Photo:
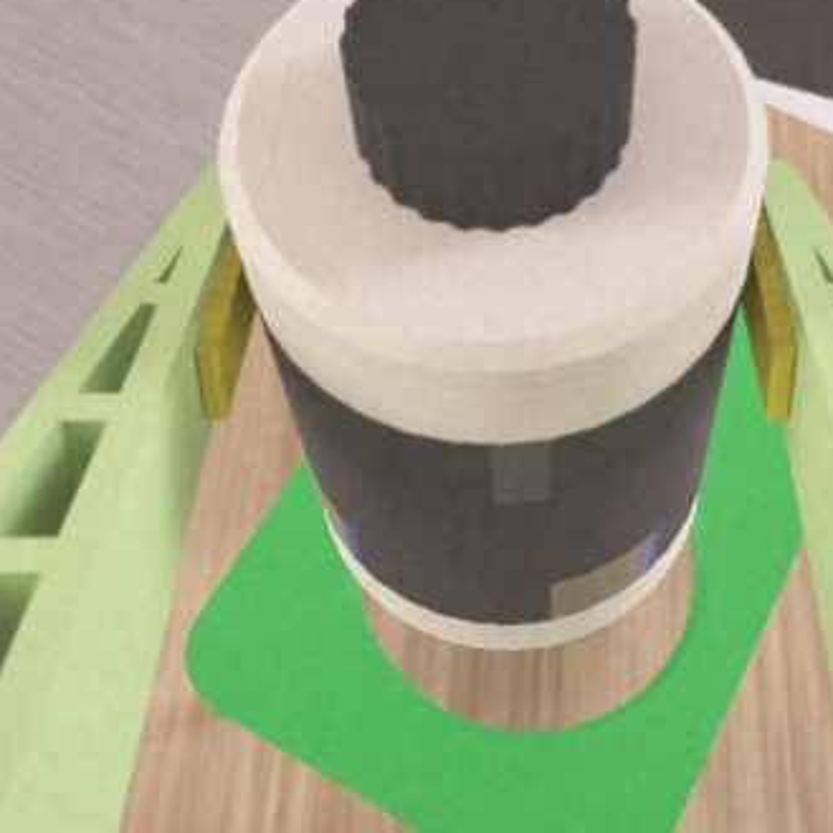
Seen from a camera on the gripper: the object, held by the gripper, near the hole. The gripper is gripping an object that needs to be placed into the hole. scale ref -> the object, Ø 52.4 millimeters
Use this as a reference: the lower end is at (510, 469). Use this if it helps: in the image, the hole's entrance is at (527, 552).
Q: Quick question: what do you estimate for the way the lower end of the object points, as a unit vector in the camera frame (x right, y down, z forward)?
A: [0.01, 0.56, 0.83]
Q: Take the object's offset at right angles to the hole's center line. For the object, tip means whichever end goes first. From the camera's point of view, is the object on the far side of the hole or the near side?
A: The near side
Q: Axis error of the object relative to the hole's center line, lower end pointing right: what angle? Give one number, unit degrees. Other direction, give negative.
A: 5.0
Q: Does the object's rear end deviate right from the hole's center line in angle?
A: no
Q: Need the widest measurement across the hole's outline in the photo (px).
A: 341 px
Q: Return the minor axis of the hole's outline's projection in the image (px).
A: 326 px
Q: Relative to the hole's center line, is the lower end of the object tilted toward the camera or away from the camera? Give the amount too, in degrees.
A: toward, 0.4°
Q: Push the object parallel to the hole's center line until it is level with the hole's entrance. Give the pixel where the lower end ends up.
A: (493, 578)
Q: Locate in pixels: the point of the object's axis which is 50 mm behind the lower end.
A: (501, 282)
